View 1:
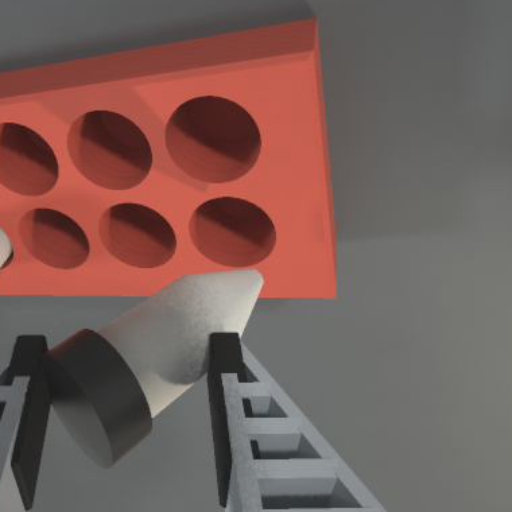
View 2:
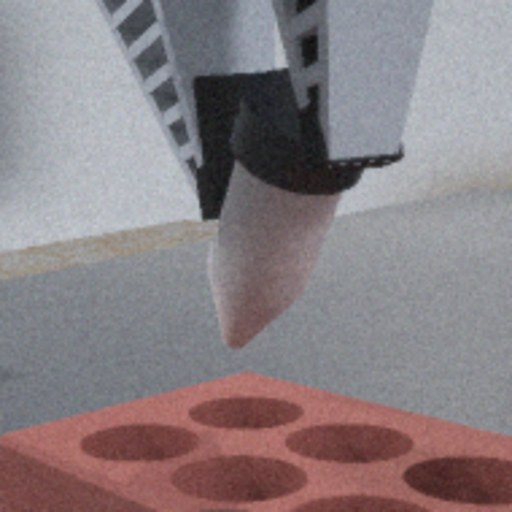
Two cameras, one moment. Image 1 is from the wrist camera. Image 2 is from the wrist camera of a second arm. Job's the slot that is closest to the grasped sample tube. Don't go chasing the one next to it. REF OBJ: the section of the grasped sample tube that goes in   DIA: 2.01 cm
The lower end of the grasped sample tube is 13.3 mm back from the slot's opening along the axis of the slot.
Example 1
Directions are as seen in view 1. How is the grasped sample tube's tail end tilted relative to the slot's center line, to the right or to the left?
left
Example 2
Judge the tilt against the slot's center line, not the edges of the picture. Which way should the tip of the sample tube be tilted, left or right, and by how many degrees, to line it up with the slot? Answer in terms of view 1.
Left, 32 degrees
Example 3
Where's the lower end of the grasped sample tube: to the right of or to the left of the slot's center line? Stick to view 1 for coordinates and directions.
right
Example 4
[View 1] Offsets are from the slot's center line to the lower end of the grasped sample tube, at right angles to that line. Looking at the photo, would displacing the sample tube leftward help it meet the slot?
Yes
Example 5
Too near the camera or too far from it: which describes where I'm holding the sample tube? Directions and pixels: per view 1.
Too far from it.
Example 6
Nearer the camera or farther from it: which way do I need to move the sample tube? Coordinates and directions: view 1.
Nearer the camera.
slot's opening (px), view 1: [231, 233]
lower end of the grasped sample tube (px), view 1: [255, 277]
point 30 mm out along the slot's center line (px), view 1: [210, 314]
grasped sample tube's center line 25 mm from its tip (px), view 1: [182, 330]
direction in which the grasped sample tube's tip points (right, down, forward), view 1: [0.74, -0.38, 0.55]
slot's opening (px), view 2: [245, 412]
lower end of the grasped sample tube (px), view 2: [234, 340]
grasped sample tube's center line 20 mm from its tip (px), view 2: [259, 264]
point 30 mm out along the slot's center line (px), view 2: [245, 265]
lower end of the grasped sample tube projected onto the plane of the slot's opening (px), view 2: [234, 401]
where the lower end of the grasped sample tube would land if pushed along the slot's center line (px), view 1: [261, 244]
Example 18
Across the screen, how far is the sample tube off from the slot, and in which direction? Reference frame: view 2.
2 mm to the left
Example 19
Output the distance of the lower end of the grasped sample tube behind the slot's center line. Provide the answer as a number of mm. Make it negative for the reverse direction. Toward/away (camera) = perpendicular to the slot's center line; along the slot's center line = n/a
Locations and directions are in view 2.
8
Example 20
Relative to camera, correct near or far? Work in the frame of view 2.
Near
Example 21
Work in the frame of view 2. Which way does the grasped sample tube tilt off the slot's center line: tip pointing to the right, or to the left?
left
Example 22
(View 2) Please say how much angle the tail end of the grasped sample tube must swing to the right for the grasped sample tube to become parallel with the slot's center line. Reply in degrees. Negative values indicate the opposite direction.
-15
